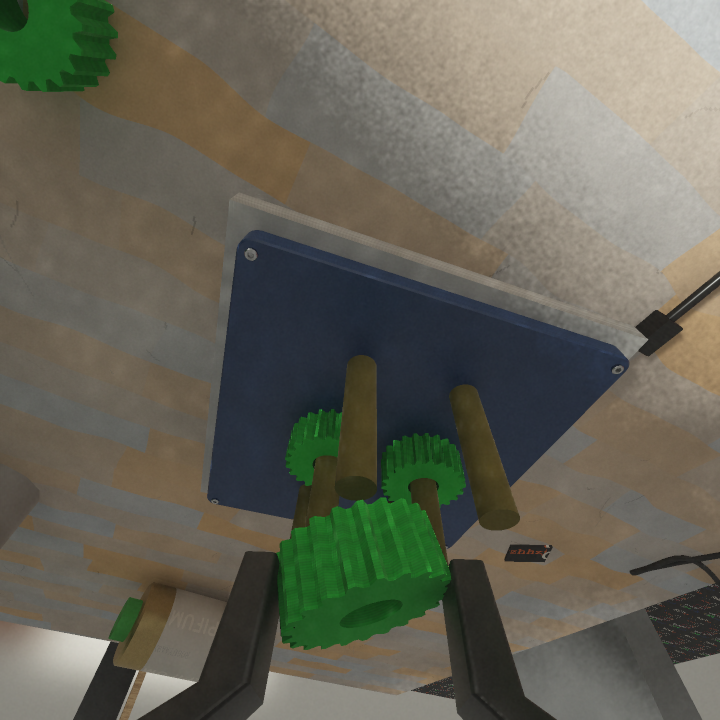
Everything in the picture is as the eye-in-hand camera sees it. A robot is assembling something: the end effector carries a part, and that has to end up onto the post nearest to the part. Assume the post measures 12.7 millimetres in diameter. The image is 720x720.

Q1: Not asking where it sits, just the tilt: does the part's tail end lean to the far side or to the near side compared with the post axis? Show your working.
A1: If it were straight, the part would be seen about 64° from end-on
It's seen about 67° from end-on
Its tail end leans 67 - 64 = 3° to the far side, so its leading end points to the near side
Final answer: Far side

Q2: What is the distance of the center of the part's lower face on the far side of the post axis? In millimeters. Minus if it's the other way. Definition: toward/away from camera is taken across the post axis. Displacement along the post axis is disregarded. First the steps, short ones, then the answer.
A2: Leading end at [354, 541], post at [355, 488]
Gap along the axis ≈ 15.7 mm
Pushed straight on, it lands at [356, 489]
Its miss has a component of 0.4 px to the far side
Scale that way ≈ 1.96 px/mm
Offset = 0.4 / 1.96 = 0.2 mm
Final answer: 0.2

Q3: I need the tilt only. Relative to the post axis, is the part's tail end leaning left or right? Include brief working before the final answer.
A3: Leading end at [354, 541]
10 mm back along its center line: [364, 582]
If it were straight, that would be at [352, 582]
The difference has a component of 11.5 px right
At about 4.11 px/mm, that's 11.5 / 4.11 = 2.8 mm
Its tail end leans asin(2.8 / 10) = 16° that way, so its leading end points left
Final answer: Right
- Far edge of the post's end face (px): [355, 500]
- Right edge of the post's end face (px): [377, 489]
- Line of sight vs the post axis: 56°
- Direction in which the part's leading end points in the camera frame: [-0.25, -0.62, 0.74]
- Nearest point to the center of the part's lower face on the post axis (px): [353, 541]
